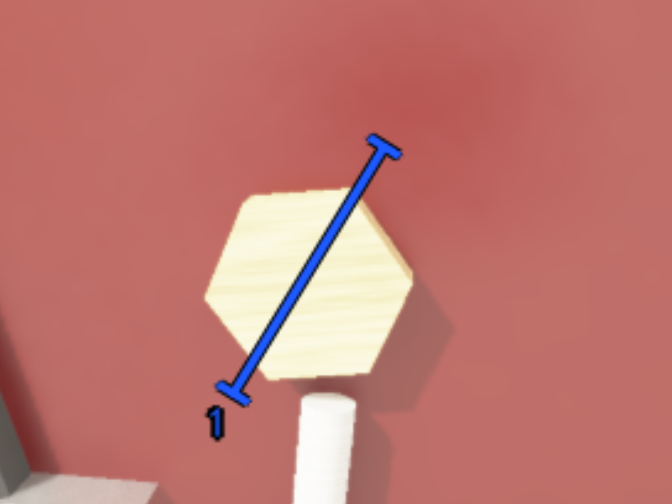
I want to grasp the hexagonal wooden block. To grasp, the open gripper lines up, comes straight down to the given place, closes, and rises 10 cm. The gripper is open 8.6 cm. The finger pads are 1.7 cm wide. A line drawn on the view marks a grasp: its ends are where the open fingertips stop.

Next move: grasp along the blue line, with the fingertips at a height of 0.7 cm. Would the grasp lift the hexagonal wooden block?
Yes.
